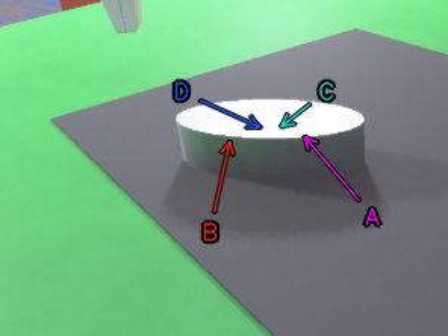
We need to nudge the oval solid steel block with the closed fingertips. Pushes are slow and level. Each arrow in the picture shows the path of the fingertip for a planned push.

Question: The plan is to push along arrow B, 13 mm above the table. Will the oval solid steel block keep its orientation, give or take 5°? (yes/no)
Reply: no
